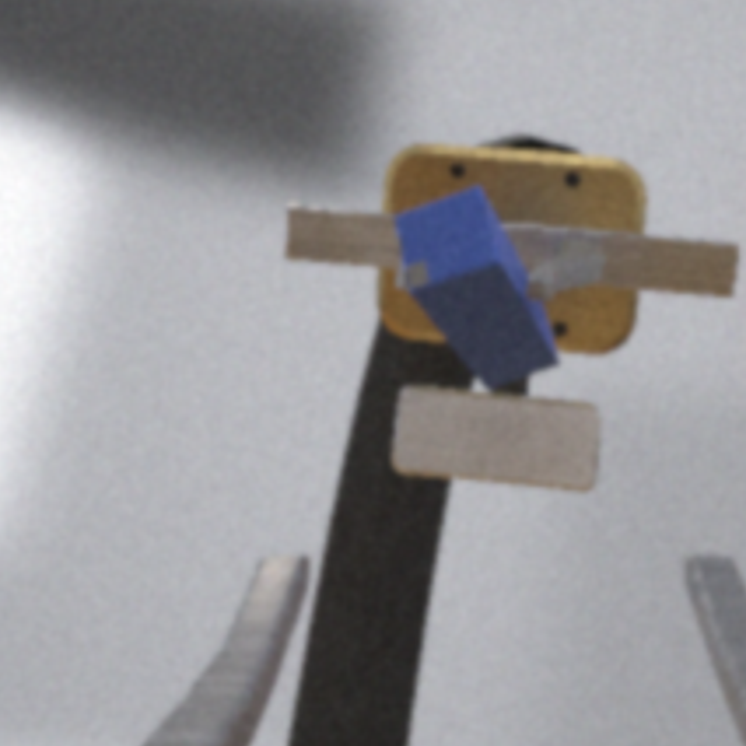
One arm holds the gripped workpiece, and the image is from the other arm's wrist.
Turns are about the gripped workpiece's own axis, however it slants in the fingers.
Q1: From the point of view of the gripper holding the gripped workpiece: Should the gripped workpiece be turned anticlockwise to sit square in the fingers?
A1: Yes
